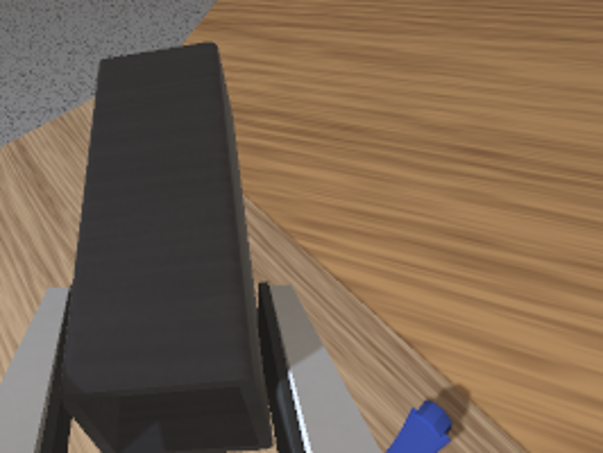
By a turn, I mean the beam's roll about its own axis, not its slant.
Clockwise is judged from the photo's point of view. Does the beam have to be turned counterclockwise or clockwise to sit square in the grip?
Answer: clockwise
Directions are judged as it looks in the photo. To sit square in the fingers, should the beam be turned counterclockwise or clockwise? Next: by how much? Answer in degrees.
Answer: 11 degrees clockwise
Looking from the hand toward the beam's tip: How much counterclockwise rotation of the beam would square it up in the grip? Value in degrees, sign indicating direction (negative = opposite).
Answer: -11
